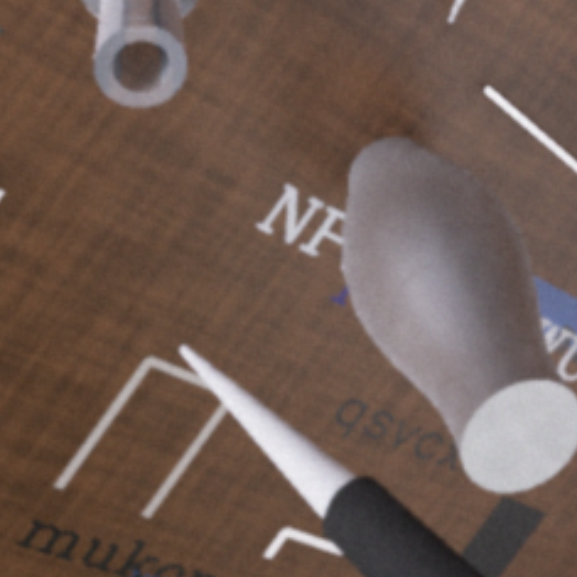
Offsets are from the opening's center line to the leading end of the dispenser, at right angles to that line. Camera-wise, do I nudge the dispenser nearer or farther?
nearer
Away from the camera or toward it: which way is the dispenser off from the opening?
away
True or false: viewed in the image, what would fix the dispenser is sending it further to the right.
False
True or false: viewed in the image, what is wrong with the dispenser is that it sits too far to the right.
True
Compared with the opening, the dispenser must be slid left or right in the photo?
Left
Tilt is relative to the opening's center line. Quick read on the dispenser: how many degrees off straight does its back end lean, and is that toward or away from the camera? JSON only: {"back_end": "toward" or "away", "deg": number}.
{"back_end": "toward", "deg": 3}
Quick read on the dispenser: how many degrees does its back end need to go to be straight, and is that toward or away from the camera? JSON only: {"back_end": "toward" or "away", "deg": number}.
{"back_end": "away", "deg": 3}
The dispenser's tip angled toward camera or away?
away
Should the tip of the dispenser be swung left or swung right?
It should be swung right.
